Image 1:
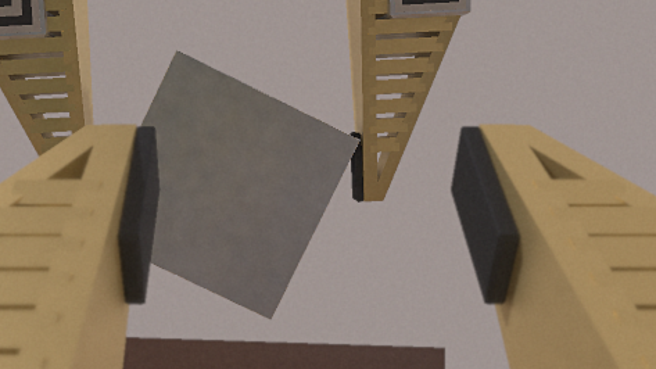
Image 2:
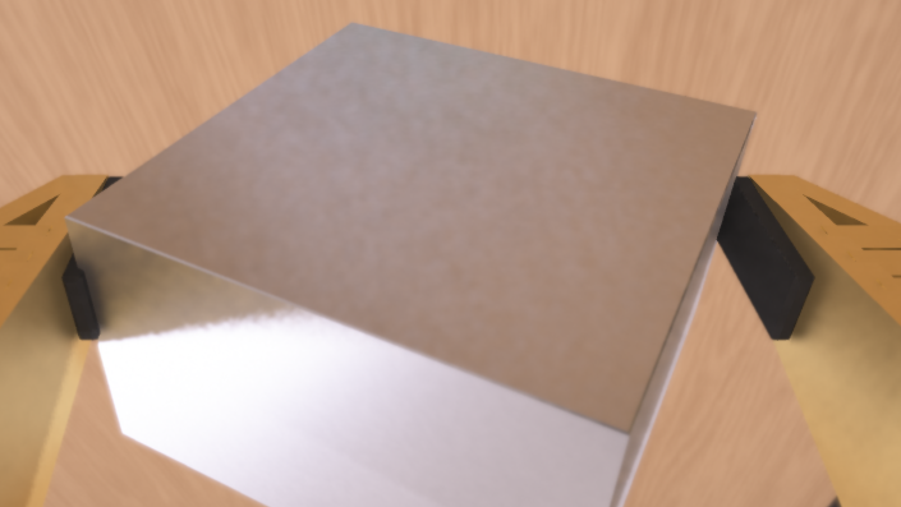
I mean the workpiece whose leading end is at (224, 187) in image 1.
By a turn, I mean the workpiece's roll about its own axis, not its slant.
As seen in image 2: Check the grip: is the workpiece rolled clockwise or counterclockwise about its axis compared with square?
clockwise
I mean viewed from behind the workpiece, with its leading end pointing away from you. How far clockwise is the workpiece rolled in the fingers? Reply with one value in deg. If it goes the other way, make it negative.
-29
